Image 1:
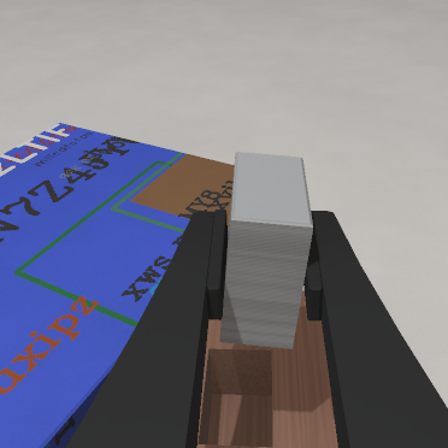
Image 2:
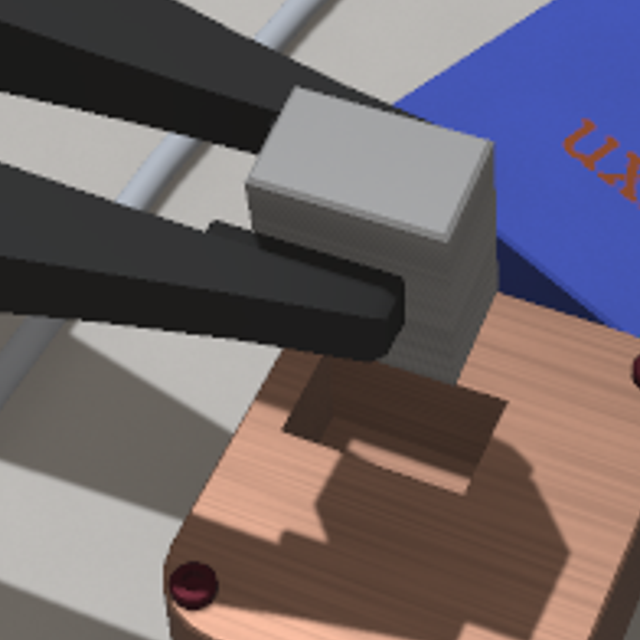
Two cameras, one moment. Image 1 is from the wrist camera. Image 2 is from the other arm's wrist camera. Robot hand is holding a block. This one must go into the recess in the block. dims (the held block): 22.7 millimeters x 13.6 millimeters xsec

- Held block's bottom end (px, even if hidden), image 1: (255, 303)
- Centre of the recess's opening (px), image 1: (237, 393)
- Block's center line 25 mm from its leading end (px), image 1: (268, 201)
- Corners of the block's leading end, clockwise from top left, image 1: (227, 265), (283, 270), (288, 348), (222, 342)
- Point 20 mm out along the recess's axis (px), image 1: (234, 327)
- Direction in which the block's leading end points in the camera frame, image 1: [-0.07, 0.90, 0.43]
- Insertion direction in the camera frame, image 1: [0.05, 0.90, 0.42]
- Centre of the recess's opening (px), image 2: (394, 416)
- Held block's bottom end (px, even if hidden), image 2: (383, 311)
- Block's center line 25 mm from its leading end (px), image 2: (370, 181)
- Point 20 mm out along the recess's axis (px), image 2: (394, 314)
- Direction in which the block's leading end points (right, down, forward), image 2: [0.11, 0.56, 0.82]
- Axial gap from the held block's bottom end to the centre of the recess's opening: 26.0 mm
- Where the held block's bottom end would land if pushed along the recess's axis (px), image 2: (385, 445)
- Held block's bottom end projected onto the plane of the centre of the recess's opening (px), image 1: (258, 391)
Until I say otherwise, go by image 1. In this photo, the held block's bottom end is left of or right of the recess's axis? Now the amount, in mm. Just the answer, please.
Right, 4.6 mm
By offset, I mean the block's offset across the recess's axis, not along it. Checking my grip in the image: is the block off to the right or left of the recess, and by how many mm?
Right, 4.6 mm
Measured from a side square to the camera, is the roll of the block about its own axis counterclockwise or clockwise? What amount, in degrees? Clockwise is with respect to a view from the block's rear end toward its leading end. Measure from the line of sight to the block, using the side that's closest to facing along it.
Counterclockwise, 5.2°
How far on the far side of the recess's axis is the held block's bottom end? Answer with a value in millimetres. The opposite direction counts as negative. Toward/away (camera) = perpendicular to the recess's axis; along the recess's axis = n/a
0.4
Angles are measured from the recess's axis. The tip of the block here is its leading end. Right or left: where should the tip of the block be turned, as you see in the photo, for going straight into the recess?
right
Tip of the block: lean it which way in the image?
Right
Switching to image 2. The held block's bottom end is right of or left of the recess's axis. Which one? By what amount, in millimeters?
Left, 1.2 mm
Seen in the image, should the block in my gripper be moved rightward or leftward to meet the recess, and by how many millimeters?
Rightward, 1.2 mm
